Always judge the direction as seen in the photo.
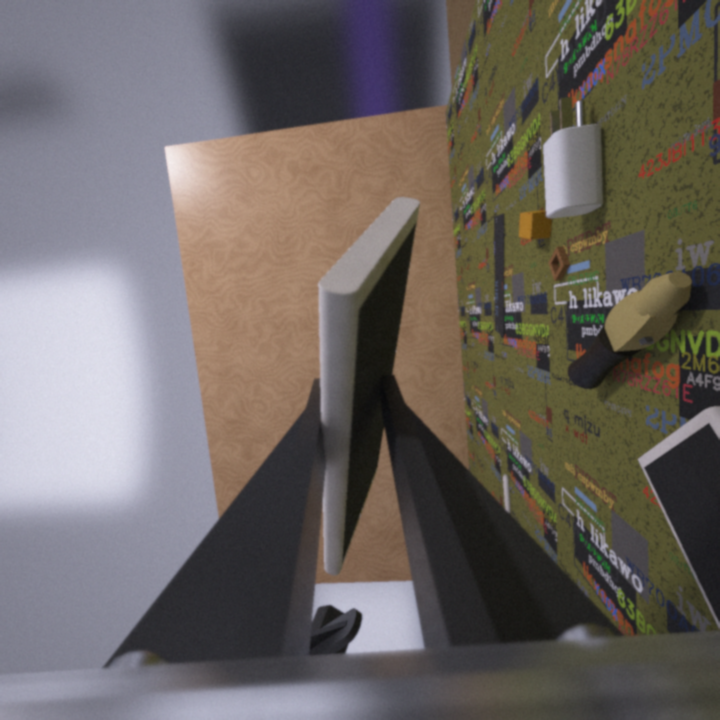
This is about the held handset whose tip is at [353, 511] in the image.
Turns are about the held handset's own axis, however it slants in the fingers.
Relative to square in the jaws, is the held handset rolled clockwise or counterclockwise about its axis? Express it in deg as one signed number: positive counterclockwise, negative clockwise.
-22
